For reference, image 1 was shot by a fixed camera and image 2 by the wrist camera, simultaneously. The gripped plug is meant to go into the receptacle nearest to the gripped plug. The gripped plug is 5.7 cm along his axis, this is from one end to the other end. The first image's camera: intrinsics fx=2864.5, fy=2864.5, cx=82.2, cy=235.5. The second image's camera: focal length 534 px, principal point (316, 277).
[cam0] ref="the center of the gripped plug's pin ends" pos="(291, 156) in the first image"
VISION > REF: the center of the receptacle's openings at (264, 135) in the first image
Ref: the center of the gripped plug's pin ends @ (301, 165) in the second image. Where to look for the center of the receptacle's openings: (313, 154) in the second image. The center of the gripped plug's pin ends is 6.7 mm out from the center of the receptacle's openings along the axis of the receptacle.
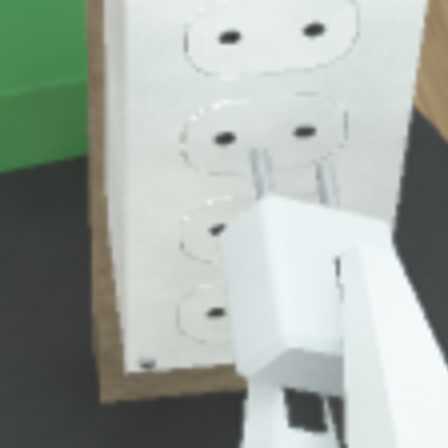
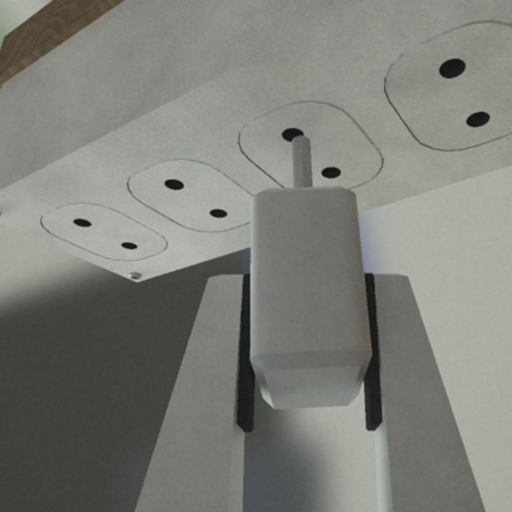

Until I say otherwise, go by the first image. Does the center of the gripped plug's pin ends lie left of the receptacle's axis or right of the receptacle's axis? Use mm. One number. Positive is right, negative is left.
+5.4
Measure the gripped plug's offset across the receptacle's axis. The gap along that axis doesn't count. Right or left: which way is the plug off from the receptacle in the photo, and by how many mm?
Right, 5.4 mm
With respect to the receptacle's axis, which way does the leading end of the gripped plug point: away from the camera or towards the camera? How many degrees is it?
3 deg towards
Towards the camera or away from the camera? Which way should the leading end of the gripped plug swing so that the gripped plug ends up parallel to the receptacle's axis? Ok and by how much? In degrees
3 deg away
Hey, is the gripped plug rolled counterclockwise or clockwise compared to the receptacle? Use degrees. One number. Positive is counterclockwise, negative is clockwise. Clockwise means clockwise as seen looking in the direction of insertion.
-32
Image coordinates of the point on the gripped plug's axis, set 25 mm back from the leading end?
(306, 250)
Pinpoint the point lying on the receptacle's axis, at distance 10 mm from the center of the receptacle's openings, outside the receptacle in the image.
(270, 170)
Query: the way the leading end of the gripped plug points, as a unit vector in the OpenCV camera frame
[-0.10, -0.87, 0.48]
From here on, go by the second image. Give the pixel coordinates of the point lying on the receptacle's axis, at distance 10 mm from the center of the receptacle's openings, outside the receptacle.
(313, 186)
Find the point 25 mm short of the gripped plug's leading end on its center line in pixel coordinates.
(305, 253)
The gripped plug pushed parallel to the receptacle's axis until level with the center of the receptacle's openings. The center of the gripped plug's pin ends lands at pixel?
(301, 144)
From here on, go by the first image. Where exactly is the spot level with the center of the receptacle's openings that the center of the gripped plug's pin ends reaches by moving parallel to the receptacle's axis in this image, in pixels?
(287, 133)
